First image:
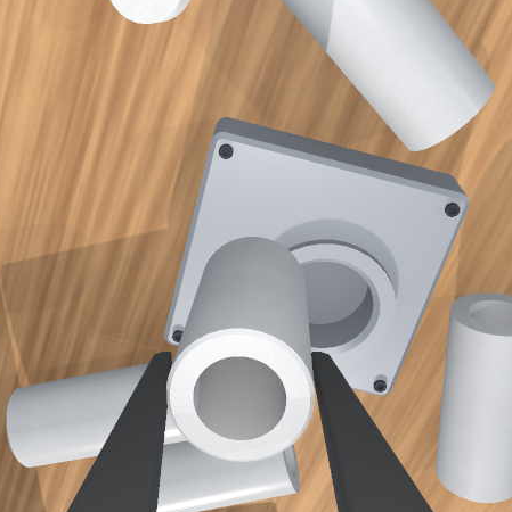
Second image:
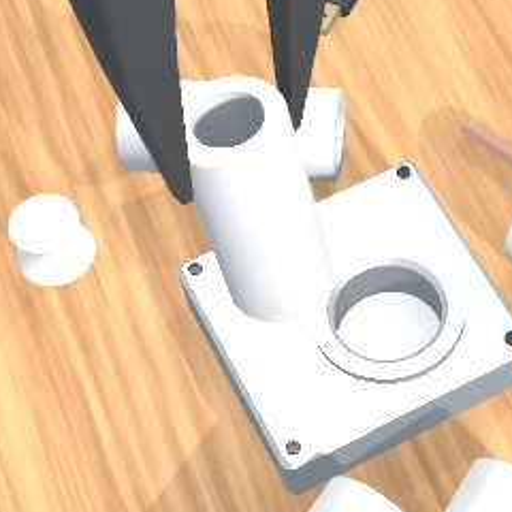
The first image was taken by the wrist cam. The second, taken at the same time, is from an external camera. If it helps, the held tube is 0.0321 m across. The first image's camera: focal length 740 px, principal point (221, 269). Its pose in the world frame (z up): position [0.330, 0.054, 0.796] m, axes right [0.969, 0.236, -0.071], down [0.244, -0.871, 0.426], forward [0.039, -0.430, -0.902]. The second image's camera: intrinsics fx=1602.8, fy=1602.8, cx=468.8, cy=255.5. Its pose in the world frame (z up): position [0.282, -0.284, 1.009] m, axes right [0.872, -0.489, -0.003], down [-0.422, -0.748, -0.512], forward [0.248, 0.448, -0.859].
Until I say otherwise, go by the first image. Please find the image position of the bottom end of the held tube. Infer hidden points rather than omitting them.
(253, 286)
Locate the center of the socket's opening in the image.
(323, 308)
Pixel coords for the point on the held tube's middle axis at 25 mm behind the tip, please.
(249, 316)
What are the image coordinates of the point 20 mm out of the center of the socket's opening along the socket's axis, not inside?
(327, 338)
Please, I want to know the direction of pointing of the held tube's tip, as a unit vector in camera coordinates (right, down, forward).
[0.08, -0.31, 0.95]
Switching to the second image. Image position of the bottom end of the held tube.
(281, 278)
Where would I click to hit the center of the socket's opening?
(387, 308)
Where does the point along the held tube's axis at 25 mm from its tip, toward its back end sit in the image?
(264, 228)
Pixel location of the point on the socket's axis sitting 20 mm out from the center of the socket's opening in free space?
(384, 276)
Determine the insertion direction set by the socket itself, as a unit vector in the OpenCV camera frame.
[0.00, 0.51, 0.86]
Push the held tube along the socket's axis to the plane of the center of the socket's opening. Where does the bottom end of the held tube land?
(288, 315)
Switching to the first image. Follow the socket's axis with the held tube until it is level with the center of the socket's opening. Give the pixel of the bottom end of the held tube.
(255, 255)
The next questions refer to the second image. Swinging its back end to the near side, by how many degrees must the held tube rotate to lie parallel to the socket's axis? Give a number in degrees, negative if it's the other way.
6
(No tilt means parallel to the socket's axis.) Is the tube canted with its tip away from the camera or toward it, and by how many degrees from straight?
Tip toward the camera, 6°
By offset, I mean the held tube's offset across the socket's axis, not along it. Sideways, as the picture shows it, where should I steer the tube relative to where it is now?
Further right
